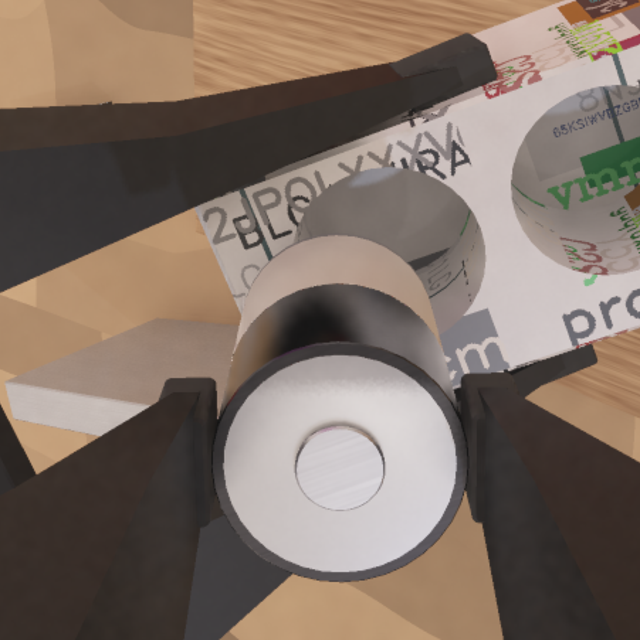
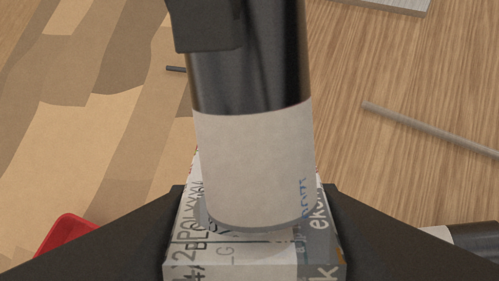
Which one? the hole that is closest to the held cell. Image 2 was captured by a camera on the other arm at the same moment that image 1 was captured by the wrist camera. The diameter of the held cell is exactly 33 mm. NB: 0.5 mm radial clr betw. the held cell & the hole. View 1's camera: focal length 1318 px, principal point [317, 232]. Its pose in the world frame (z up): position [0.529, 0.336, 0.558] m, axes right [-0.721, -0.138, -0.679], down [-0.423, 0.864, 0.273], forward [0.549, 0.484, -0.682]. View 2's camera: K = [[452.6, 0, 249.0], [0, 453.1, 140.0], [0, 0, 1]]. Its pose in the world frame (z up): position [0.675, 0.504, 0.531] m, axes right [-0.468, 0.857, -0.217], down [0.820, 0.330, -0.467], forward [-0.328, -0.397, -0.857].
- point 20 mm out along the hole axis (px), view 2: [243, 151]
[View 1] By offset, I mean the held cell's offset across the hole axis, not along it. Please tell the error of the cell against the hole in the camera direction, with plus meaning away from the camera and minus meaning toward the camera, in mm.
+9 mm
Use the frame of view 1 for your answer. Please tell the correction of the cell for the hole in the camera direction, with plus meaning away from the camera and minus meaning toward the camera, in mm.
-9 mm
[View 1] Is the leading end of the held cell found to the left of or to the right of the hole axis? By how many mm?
left, 9 mm
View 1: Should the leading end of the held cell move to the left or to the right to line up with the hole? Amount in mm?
right, 9 mm
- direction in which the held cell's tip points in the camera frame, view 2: [0.10, 0.94, 0.31]
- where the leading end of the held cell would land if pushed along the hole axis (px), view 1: [338, 308]
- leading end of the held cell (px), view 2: [262, 205]
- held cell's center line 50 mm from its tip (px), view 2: [244, 35]
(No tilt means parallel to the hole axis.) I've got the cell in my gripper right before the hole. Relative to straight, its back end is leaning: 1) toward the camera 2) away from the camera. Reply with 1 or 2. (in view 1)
1
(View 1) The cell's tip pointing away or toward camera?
away
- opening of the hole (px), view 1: [388, 260]
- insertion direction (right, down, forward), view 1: [0.04, -0.33, 0.94]
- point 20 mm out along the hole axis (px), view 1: [390, 303]
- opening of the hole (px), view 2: [244, 207]
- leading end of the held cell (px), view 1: [337, 325]
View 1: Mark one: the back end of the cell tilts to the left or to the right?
right
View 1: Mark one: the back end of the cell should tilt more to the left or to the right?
left
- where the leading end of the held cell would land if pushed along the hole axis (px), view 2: [262, 226]
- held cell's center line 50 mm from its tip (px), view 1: [339, 433]
